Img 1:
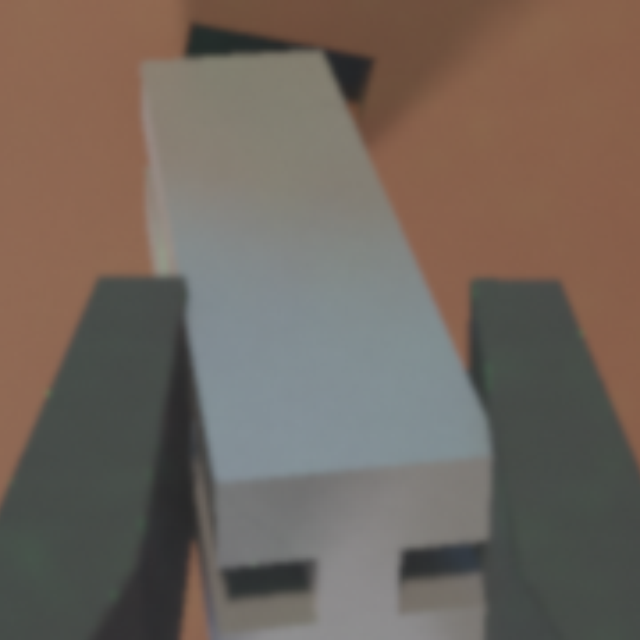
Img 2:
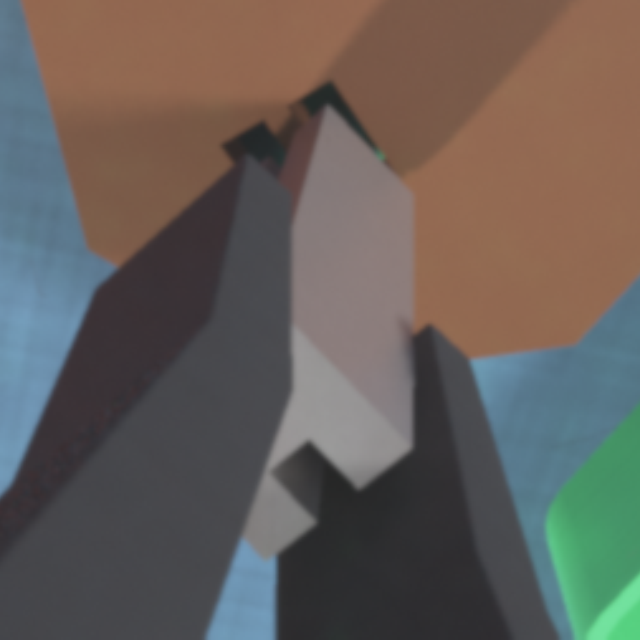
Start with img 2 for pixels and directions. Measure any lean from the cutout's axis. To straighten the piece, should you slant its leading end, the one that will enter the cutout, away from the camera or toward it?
toward

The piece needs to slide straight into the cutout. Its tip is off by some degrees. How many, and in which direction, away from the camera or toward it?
8 degrees, away from the camera.

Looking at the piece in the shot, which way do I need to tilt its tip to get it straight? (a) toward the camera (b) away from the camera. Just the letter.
a

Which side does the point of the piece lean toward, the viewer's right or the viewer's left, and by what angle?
The viewer's right, 6°

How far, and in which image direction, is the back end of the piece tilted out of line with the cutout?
6° to the left

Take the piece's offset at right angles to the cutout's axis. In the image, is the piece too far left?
No

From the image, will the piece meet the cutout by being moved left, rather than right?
Yes

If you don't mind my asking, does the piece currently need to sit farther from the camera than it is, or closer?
closer

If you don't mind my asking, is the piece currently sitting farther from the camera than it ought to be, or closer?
farther

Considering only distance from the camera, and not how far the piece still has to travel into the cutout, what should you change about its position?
Move it closer to the camera

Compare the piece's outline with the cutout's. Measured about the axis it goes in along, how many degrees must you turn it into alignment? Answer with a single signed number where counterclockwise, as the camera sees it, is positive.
-12 degrees

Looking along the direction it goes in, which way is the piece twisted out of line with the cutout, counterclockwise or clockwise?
It's twisted 12° counterclockwise out of line.

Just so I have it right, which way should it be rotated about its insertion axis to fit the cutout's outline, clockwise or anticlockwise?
Clockwise
